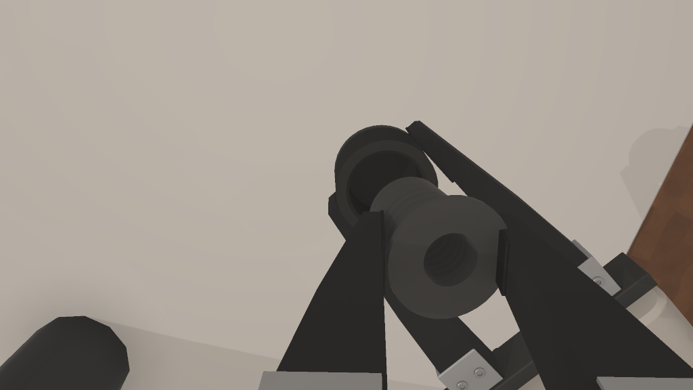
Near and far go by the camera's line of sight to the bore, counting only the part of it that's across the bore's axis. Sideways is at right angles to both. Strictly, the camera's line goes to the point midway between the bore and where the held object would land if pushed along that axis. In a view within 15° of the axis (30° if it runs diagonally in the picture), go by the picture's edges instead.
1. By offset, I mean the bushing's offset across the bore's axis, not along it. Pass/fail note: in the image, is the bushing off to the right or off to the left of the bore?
Off to the right

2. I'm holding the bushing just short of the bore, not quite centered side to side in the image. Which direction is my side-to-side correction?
Leftward.

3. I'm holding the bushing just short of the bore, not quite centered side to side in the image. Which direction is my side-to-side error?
Rightward.

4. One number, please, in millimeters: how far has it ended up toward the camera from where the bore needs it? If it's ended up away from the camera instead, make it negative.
-4 mm

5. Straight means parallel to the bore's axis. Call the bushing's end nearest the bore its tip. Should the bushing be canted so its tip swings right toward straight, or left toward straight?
Right
